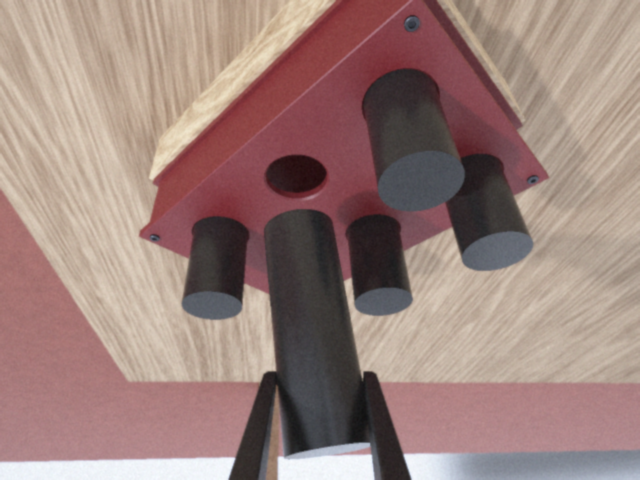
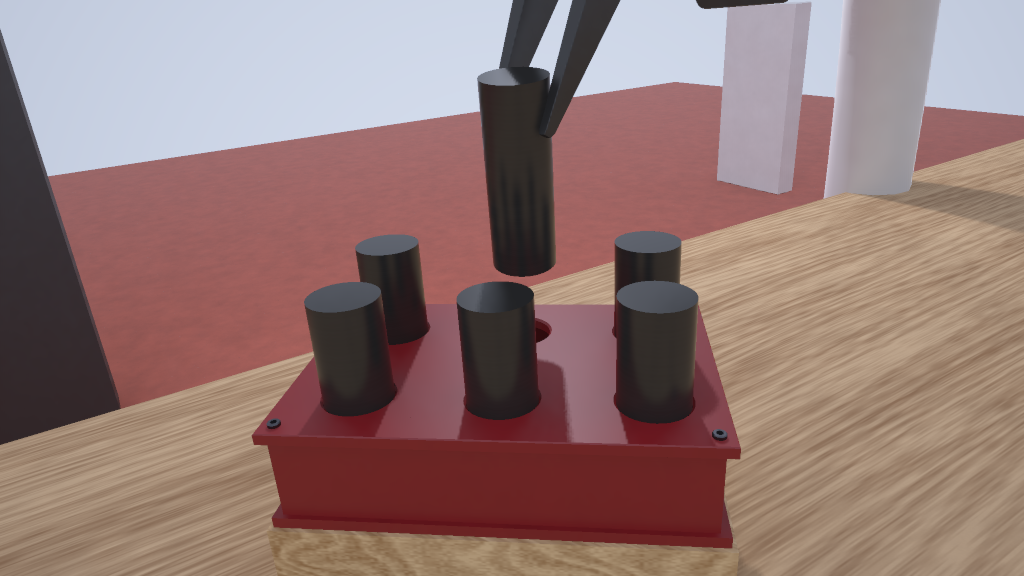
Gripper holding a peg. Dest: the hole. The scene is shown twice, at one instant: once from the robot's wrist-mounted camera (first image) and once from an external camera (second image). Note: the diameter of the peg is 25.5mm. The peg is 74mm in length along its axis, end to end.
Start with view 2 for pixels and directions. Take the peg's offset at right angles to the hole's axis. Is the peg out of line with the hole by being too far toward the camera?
No
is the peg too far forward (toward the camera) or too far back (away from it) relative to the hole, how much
too far back, 2 mm
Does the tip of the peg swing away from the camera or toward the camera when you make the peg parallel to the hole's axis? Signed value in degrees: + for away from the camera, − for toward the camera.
-8
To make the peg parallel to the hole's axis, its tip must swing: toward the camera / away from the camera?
Toward
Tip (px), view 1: (298, 229)
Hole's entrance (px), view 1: (296, 179)
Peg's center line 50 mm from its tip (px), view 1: (317, 365)
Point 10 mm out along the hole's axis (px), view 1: (297, 197)
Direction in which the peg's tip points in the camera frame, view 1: [-0.14, -0.85, 0.51]
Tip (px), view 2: (524, 261)
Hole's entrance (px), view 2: (519, 330)
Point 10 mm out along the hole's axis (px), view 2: (517, 308)
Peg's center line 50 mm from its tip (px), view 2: (517, 141)
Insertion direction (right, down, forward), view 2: [0.05, 0.92, 0.39]
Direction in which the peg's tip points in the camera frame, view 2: [0.06, 0.86, 0.51]
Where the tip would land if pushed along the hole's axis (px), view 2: (528, 327)
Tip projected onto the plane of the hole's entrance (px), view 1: (297, 171)
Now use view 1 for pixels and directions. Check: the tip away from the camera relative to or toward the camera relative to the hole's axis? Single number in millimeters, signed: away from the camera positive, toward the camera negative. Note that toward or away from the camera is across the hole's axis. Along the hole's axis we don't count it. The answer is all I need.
-5
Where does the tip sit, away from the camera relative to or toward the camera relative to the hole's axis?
Toward
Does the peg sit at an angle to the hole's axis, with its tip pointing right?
No
